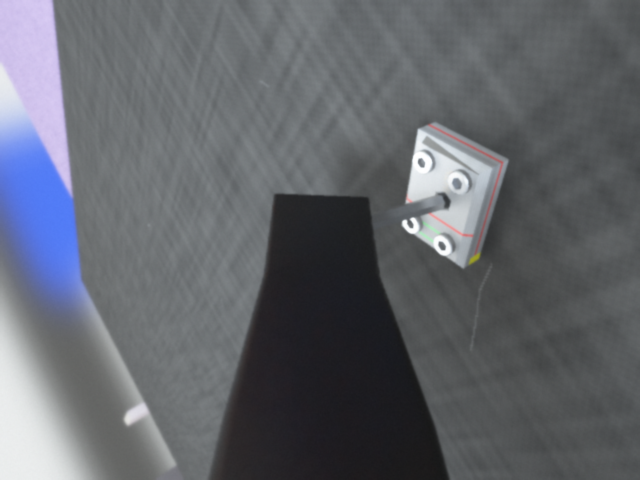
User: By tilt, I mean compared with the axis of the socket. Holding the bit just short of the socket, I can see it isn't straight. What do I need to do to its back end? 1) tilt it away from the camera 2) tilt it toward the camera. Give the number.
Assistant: 2
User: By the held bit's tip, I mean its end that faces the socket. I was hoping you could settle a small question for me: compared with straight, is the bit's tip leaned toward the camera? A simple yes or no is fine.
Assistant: Yes
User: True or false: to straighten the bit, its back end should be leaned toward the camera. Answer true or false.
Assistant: true
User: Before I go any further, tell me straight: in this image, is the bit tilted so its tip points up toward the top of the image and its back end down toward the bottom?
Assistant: No
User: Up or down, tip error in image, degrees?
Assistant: Down 10°
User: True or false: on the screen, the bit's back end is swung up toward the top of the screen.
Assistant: True
